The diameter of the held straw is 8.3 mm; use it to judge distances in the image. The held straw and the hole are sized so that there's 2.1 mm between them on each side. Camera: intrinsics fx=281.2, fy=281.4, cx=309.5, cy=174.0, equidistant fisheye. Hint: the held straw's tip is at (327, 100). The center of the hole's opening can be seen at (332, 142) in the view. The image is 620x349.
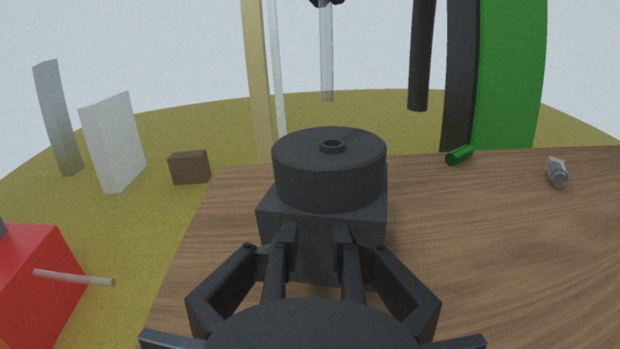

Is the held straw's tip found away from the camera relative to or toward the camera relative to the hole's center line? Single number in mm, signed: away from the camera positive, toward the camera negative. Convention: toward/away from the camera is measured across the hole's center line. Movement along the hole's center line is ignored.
-1.7
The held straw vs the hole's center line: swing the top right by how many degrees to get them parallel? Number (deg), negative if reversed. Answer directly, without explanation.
-2
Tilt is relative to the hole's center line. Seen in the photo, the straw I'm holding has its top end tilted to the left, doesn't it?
No
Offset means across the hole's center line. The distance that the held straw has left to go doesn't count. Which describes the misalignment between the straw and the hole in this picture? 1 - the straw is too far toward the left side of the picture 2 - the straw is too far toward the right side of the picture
1
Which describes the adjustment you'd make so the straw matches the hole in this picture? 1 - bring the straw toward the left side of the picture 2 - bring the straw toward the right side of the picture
2
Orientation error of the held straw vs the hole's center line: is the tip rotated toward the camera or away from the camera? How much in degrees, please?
1° toward
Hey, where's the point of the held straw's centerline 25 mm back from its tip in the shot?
(326, 62)
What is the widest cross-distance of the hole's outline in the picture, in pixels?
18
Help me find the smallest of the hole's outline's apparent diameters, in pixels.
6
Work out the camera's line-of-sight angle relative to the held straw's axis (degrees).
79
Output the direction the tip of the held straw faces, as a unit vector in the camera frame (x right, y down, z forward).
[0.03, 0.90, 0.44]
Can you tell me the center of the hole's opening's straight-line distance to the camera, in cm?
19.4 cm
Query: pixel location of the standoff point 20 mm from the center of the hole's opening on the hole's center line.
(331, 114)
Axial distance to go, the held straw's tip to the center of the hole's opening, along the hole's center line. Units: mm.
30.1 mm
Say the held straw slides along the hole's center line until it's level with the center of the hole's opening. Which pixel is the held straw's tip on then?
(328, 143)
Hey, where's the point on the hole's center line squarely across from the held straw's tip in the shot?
(330, 99)
